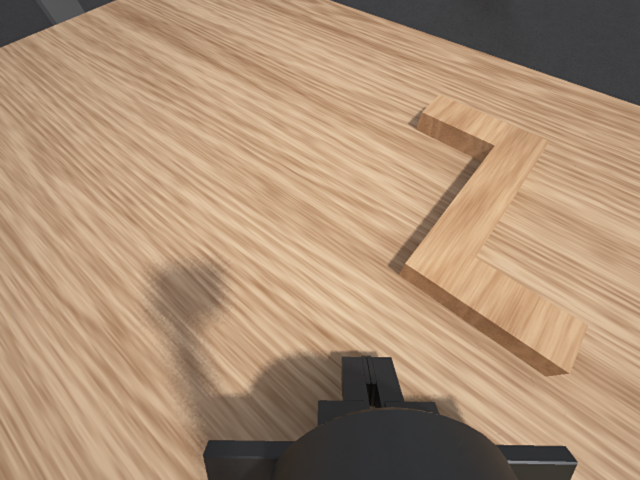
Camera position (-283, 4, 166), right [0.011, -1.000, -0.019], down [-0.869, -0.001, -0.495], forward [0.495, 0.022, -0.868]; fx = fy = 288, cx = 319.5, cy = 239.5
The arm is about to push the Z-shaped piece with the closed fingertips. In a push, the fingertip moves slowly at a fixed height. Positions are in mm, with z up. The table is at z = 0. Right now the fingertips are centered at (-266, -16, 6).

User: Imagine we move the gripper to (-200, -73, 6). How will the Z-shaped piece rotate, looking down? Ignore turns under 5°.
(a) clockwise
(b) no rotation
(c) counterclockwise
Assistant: b
